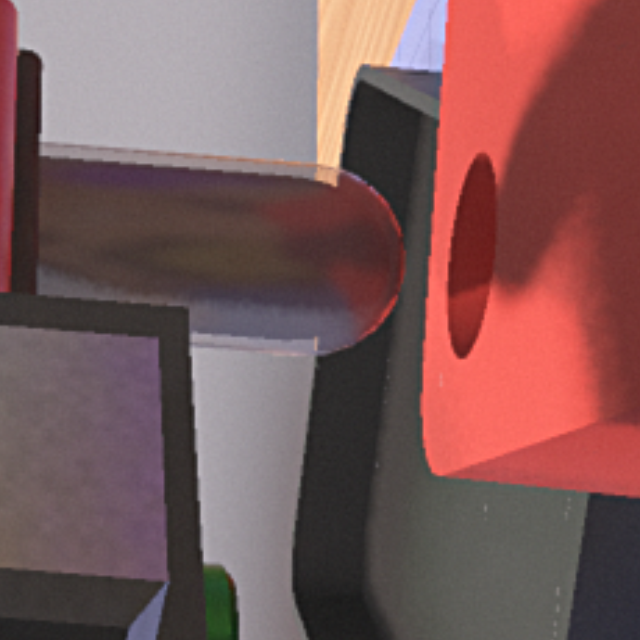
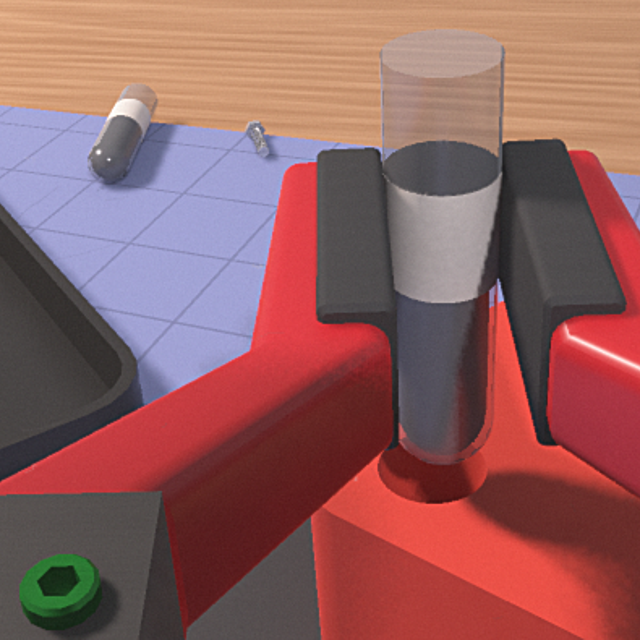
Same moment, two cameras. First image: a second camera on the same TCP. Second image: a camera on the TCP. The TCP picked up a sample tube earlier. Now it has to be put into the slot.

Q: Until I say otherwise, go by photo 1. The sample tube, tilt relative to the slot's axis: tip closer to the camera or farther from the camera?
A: farther
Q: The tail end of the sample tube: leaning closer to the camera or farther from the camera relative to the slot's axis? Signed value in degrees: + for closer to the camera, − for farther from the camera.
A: 2.6
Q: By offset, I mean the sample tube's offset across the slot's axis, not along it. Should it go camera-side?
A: No.
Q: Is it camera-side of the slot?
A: Yes.
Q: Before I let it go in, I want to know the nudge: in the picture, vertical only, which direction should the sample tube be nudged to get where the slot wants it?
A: Up
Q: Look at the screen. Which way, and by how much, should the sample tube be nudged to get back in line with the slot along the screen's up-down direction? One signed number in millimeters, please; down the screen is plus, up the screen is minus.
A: -1.0 mm
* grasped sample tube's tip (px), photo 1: x=400, y=267
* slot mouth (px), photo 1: x=470, y=255
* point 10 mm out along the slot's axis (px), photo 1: x=293, y=237
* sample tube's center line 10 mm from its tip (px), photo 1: x=220, y=252
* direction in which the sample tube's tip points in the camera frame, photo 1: [1.00, 0.08, -0.01]
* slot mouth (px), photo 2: x=431, y=467
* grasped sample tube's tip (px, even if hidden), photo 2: x=441, y=450
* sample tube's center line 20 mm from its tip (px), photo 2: x=441, y=294
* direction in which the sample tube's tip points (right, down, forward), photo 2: [0.08, 0.87, 0.49]
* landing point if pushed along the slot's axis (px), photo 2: x=442, y=482
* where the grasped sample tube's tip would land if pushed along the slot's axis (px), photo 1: x=478, y=275
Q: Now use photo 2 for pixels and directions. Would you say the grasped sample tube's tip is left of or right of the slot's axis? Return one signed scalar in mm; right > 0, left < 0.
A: 1.1
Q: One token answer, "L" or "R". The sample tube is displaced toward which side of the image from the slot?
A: R
